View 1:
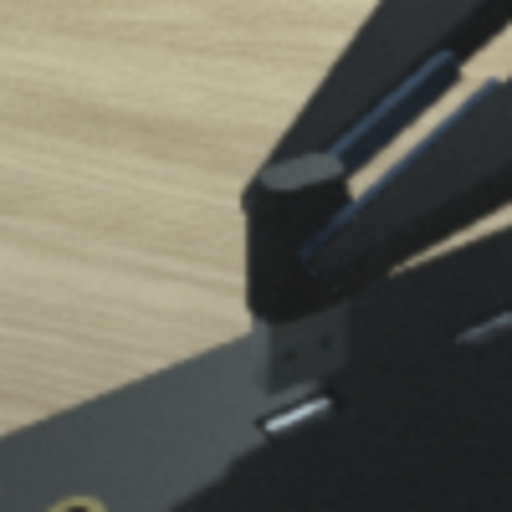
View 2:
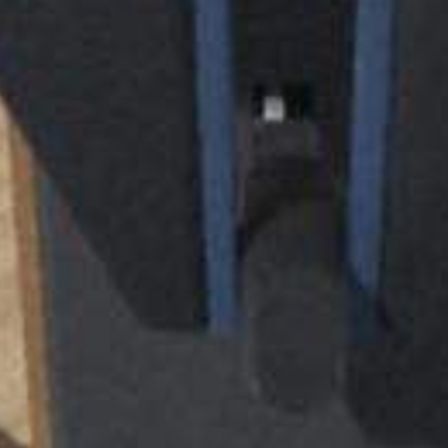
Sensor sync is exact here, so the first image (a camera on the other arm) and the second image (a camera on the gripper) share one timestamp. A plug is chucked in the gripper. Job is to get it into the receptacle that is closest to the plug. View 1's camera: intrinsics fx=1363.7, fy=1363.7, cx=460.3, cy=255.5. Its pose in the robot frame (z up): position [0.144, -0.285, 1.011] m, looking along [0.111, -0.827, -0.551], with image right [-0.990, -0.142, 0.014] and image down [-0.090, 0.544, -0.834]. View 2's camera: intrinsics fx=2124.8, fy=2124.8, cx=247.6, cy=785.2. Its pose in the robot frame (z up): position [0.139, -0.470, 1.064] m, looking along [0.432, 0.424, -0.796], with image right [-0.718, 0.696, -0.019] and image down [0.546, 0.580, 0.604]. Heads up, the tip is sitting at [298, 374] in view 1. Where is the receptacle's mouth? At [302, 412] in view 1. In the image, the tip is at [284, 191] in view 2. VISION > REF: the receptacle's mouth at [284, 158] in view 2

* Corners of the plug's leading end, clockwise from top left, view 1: [250, 380], [326, 350], [345, 367], [268, 398]
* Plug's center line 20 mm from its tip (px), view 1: [300, 248]
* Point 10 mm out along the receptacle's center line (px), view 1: [298, 354]
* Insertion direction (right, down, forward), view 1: [-0.01, 0.83, 0.55]
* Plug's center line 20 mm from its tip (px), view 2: [292, 282]
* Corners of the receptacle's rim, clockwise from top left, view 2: [252, 82], [317, 82], [315, 231], [253, 231]
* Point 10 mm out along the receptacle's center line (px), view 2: [283, 205]
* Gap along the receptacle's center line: 6.7 mm
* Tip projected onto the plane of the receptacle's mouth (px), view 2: [284, 161]
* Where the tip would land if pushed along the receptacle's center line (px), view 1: [300, 413]
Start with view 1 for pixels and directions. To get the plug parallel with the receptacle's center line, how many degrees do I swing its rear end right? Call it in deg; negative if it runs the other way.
-4
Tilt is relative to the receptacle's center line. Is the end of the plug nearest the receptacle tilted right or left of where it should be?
left
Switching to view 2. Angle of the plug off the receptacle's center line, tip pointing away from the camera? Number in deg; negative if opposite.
3
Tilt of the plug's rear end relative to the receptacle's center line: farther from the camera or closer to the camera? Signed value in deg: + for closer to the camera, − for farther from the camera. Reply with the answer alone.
3
